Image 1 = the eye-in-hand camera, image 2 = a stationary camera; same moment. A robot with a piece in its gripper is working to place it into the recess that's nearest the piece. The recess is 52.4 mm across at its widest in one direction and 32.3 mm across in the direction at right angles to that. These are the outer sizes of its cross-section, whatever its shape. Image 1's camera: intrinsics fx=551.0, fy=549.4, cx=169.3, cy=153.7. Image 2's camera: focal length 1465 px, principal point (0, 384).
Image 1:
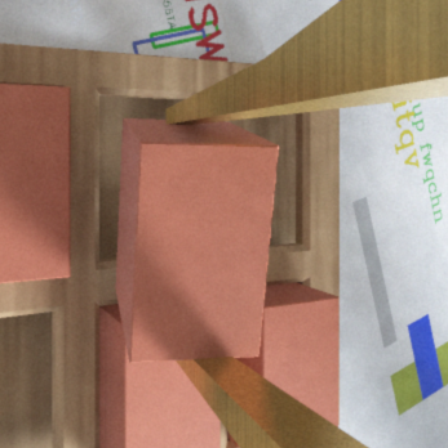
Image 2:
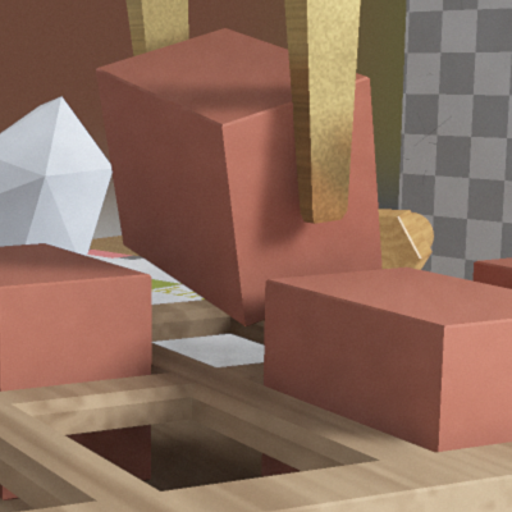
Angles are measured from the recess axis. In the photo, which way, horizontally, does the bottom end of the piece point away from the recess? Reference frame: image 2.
Right
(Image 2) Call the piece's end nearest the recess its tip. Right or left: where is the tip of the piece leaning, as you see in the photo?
right
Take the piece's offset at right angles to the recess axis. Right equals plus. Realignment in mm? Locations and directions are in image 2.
-4 mm
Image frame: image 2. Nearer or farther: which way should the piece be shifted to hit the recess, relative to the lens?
Farther
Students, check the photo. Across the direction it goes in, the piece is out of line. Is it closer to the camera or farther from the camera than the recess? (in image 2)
Closer
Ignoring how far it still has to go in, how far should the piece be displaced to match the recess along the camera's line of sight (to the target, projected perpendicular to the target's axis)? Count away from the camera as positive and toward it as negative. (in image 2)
+7 mm
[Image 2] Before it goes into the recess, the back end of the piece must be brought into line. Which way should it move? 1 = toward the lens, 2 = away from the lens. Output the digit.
2
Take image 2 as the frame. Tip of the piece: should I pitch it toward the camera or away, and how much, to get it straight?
Toward, 17°
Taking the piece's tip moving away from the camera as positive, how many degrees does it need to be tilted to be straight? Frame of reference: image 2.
-17°
